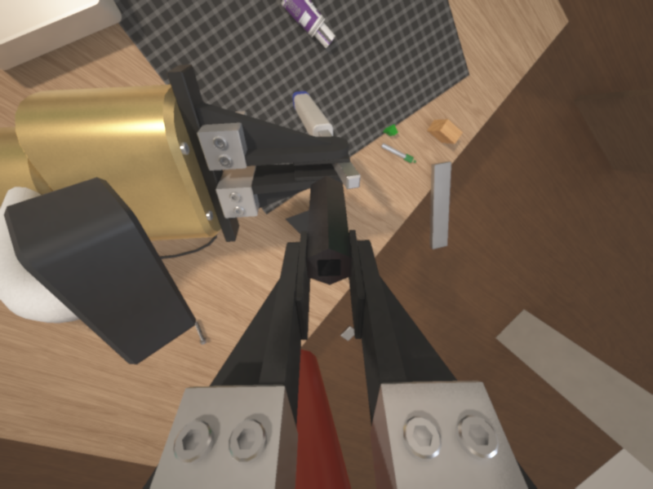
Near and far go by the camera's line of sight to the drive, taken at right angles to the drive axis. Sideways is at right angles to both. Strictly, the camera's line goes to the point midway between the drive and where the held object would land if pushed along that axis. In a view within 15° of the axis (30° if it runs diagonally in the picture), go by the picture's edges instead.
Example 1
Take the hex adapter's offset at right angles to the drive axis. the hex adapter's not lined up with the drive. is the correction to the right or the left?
to the right
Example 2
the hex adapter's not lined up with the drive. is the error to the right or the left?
to the left
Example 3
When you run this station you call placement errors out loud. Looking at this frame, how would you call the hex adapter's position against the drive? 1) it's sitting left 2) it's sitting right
1
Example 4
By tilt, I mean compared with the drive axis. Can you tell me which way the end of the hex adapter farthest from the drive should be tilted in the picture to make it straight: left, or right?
Right
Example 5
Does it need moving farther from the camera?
Yes.
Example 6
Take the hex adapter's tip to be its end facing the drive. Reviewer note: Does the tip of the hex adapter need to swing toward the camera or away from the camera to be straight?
The tip needs to swing 8° toward the camera.
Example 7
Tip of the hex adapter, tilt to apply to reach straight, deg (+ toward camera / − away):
8°
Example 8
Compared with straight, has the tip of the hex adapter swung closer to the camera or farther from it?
farther
